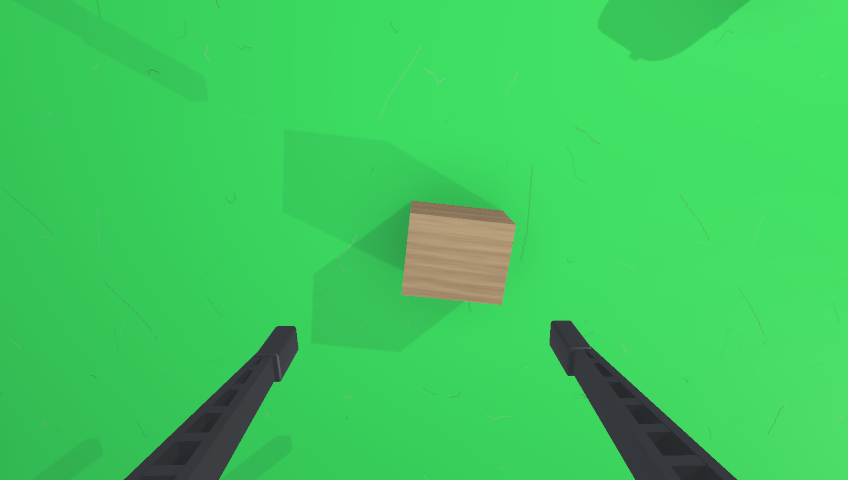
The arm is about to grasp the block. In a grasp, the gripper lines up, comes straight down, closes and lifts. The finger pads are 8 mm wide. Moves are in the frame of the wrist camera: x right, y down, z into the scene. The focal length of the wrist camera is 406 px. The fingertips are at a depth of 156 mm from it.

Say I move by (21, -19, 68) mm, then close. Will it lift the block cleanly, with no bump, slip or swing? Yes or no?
Yes

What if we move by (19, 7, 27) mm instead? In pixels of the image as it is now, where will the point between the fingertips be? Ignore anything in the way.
(465, 337)

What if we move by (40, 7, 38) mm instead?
(507, 332)
